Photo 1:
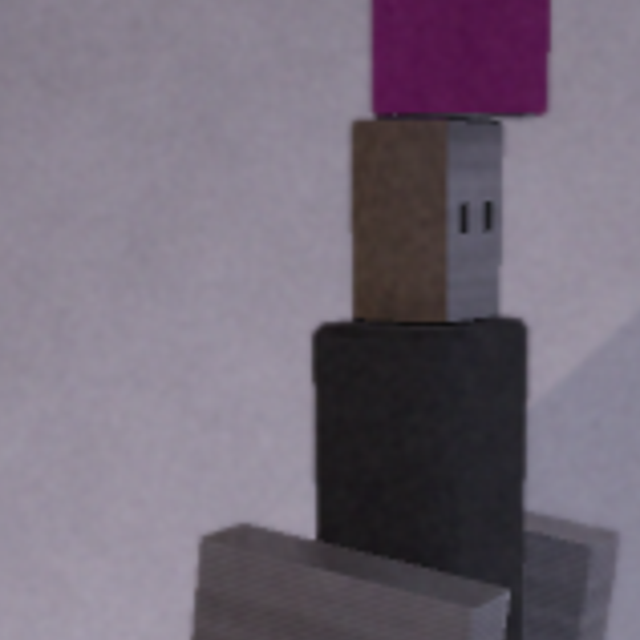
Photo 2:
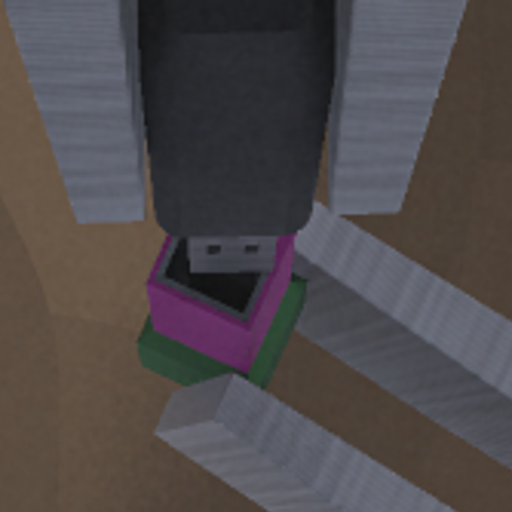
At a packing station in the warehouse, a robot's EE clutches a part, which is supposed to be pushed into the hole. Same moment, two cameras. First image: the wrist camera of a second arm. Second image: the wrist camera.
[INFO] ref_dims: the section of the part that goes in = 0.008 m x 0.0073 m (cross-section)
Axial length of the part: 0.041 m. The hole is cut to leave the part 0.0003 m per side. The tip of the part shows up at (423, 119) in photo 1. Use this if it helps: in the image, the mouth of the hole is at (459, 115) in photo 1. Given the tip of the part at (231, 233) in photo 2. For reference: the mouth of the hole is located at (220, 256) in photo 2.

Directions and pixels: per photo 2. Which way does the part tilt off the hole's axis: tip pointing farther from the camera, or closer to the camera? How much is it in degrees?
0°

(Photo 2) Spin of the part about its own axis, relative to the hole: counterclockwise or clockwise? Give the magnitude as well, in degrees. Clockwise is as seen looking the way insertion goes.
counterclockwise, 26°

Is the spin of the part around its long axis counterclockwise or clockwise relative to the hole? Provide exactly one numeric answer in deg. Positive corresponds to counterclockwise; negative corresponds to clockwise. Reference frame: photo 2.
26

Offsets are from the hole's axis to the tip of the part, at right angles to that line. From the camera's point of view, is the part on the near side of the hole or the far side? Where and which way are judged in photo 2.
The far side.

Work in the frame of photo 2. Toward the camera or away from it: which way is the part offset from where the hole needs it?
Away
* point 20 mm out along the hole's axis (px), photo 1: (456, 443)
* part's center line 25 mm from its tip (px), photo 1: (422, 522)
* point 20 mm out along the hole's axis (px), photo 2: (218, 155)
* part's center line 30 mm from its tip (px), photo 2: (236, 61)
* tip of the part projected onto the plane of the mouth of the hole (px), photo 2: (231, 234)
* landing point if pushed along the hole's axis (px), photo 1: (423, 115)
